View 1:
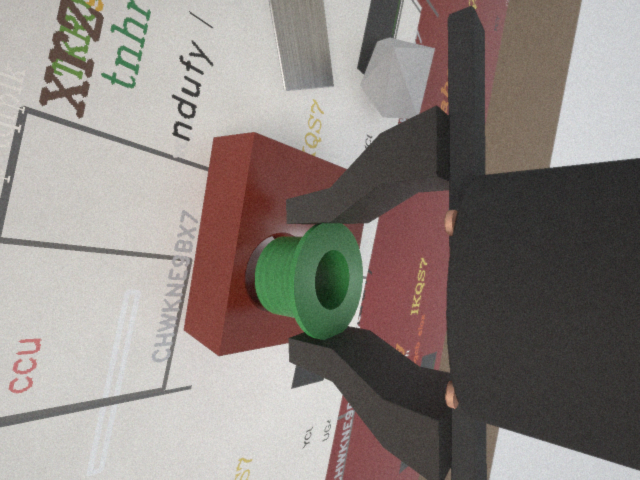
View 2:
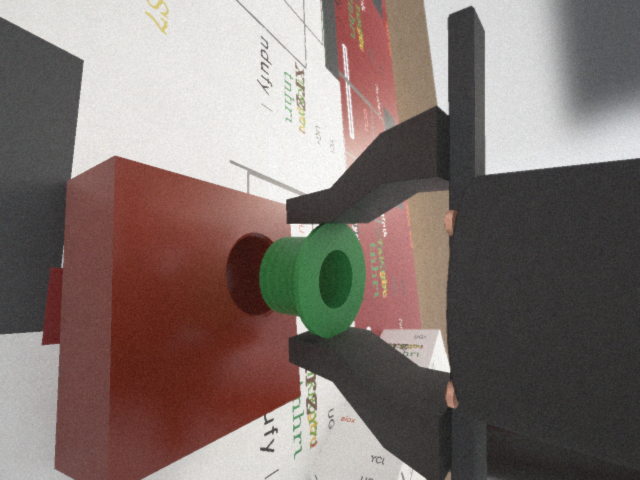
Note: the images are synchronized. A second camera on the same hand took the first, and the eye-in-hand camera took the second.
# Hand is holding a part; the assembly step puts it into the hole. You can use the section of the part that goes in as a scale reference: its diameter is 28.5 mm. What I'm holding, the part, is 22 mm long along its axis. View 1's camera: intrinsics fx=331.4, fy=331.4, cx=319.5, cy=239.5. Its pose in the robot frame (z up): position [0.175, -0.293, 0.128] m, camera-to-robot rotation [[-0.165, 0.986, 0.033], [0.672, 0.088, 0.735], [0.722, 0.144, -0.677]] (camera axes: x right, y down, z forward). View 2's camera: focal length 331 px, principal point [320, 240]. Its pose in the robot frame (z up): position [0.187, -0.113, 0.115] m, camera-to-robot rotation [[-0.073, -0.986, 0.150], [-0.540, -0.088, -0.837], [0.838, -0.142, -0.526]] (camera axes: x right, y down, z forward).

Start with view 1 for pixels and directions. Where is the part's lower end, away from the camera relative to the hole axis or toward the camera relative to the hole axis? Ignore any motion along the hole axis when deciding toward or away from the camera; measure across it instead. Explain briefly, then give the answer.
View 1: leading end at [284, 275], hole at [278, 272]
View 2: leading end at [288, 274], hole at [259, 274]
Let g be the gap along the axis, d the offset away from view 1's camera, and s the offset downward in view 1
s ≈ 0.4 mm
In view 1 it looks 2.3 mm out along the axis: 0.67 g + 0.74 d = 2.3
In view 2 it looks 10.6 mm out along the axis: 0.73 g - 0.65 d + 0.2 s = 10.6
Solving: g = 9.5 mm, d = -5.5 mm
=> toward

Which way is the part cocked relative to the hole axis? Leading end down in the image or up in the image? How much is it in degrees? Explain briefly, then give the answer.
Leading end at [284, 275]
20 mm back along its center line: [328, 279]
If it were straight, that would be at [324, 288]
The difference has a component of 10.1 px up in the image
At about 3.06 px/mm, that's 10.1 / 3.06 = 3.3 mm
Its tail end leans asin(3.3 / 20) = 9° that way, so its leading end points down in the image
=> down, 9 deg

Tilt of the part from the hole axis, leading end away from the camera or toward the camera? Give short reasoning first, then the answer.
Leading end at [284, 275]
20 mm back along its center line: [328, 279]
If it were straight, that would be at [324, 288]
The difference has a component of 1.8 px away from the camera
At about 1.94 px/mm, that's 1.8 / 1.94 = 0.9 mm
Its tail end leans asin(0.9 / 20) = 3° that way, so its leading end points toward the camera
=> toward
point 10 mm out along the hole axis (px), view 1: [295, 277]
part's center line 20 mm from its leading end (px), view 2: [331, 278]
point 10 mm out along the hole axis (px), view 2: [279, 272]
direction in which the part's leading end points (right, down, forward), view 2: [-0.79, 0.00, 0.61]
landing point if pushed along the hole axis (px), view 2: [268, 276]
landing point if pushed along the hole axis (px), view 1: [268, 269]

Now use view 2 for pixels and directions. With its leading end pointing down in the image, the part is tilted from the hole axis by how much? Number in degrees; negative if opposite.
-8

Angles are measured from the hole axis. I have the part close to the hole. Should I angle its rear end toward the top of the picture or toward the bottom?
Top
